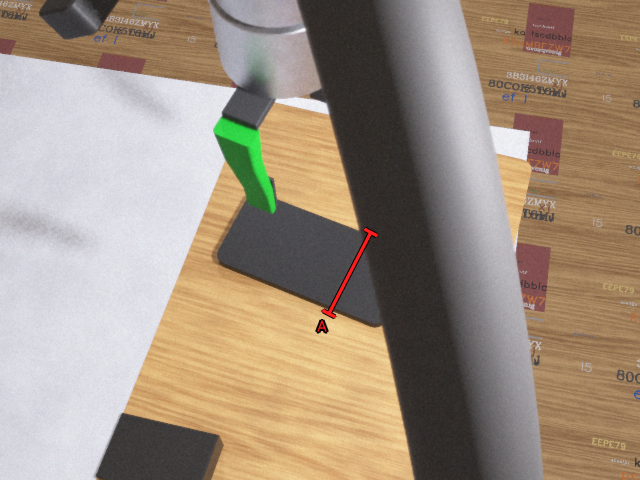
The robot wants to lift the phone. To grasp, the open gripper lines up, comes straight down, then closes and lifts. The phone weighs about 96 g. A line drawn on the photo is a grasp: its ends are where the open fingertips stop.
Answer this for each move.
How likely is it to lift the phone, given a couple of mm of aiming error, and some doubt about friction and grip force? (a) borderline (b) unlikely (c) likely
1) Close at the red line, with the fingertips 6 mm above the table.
c
